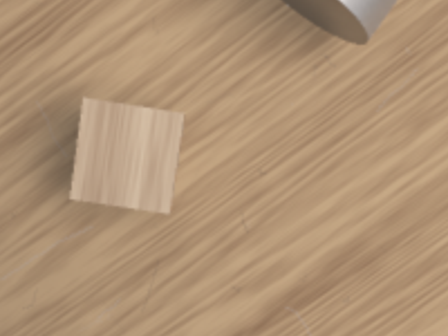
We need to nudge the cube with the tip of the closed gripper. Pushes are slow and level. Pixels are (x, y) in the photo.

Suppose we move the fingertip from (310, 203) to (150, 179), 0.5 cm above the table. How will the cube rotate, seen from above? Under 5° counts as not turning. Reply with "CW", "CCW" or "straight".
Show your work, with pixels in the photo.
In the photo, it goes mostly left.
The center of mass is at (130, 157).
The push's line passes below the center of mass.
Pushing left, below the center of mass, turns it clockwise.
Answer: CW
